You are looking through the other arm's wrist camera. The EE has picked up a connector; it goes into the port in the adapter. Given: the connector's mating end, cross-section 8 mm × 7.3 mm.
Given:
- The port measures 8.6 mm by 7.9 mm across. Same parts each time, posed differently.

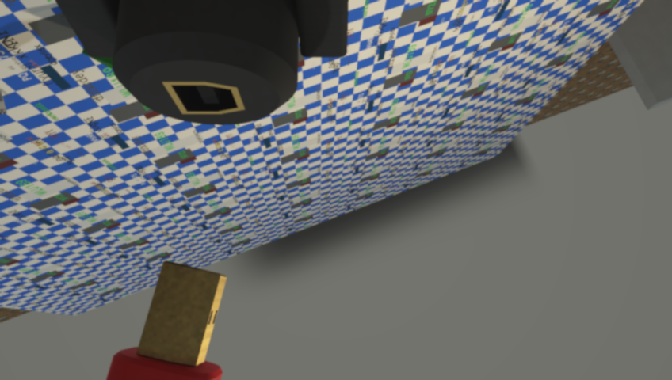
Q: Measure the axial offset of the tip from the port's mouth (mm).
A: 24.1 mm

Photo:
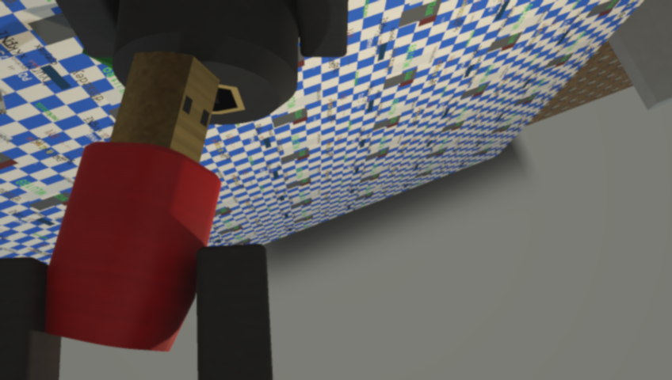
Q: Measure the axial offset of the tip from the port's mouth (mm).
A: 2.3 mm

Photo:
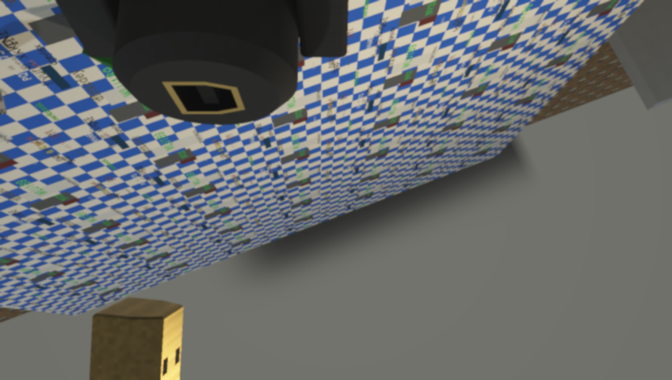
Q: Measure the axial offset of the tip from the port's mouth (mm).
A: 30.1 mm

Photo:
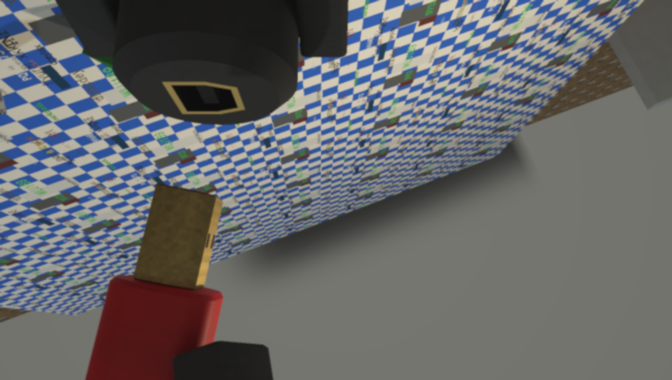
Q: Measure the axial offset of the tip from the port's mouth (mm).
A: 15.0 mm

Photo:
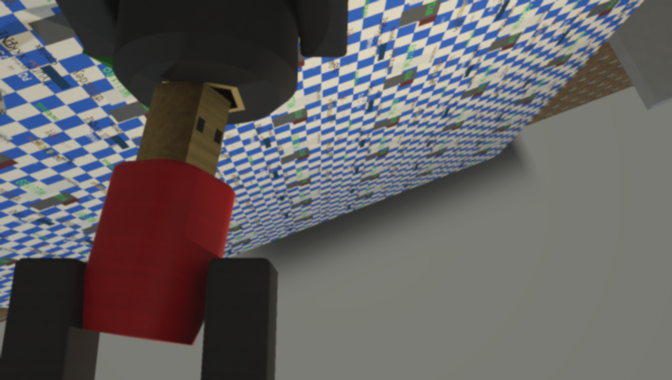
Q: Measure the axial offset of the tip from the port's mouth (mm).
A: 1.5 mm

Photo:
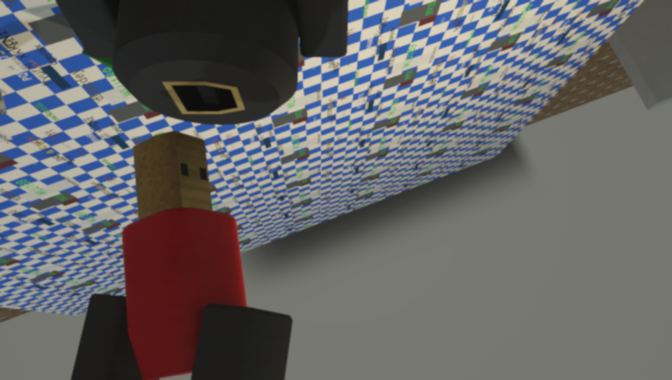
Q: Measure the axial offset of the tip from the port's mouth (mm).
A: 5.7 mm

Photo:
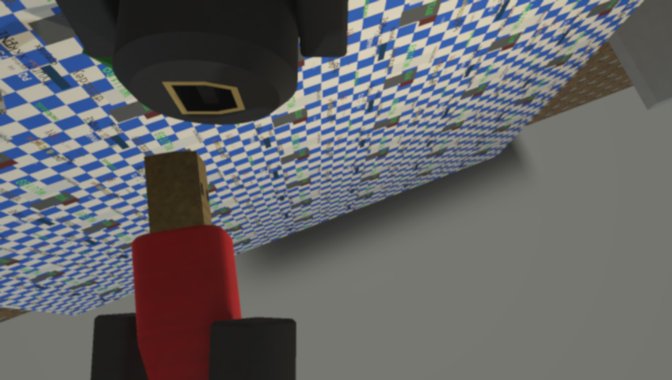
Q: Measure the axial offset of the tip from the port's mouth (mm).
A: 7.1 mm

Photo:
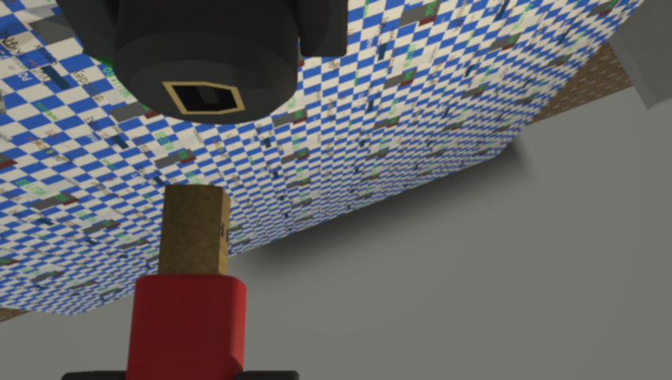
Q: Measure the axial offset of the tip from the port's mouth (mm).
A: 13.9 mm
